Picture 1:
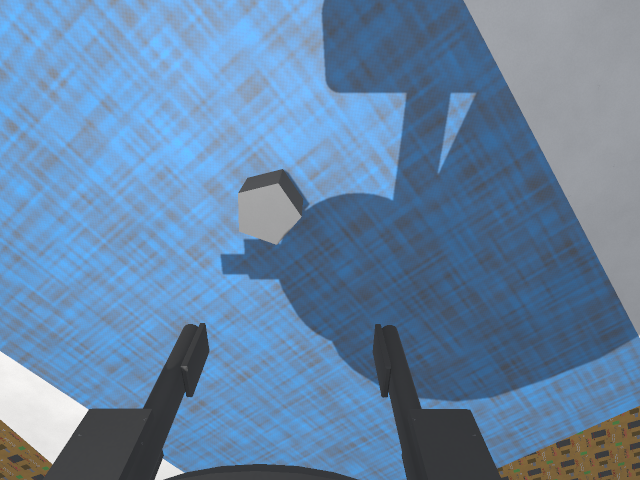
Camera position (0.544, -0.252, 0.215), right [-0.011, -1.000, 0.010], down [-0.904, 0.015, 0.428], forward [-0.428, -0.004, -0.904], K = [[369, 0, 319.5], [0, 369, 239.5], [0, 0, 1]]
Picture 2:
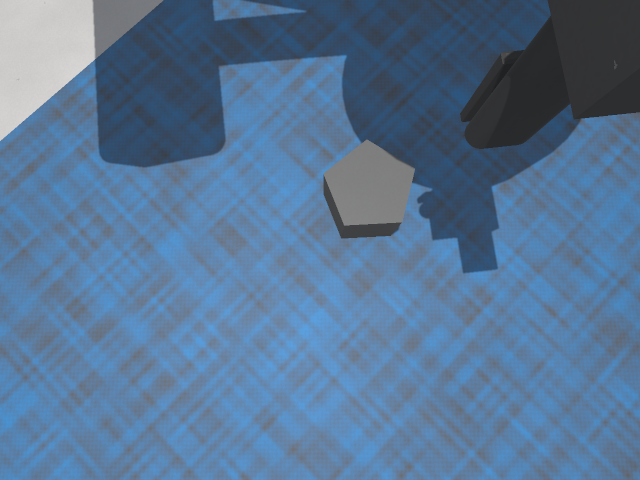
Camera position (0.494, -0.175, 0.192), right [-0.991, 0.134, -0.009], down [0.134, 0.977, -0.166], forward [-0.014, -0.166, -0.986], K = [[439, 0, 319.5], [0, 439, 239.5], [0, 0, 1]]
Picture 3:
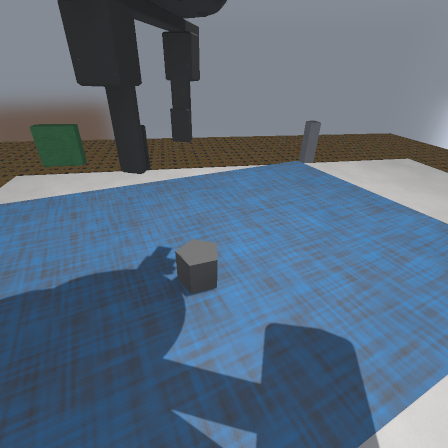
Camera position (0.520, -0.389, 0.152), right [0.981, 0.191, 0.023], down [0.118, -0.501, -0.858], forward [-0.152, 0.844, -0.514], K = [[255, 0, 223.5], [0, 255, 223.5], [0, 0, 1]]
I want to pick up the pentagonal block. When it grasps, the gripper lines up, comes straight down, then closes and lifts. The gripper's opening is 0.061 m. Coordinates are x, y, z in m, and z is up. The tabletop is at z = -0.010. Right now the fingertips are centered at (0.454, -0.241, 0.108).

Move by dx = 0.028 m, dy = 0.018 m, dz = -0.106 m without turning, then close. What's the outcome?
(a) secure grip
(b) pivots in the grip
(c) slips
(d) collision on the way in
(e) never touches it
a

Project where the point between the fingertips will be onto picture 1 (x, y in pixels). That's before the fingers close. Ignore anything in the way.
(269, 181)

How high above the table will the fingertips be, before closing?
0.012 m

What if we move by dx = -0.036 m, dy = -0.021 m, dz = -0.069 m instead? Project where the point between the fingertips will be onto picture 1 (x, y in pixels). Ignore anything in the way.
(337, 307)

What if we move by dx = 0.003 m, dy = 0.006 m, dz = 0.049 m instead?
(254, 459)

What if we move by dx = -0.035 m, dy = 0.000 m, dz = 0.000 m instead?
(294, 405)

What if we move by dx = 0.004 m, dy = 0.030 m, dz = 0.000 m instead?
(208, 330)

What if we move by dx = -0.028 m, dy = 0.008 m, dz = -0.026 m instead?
(279, 348)

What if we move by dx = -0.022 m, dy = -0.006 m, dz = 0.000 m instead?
(308, 380)

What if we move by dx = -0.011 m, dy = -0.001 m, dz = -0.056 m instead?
(300, 282)

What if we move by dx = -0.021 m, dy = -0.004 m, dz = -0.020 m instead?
(304, 344)
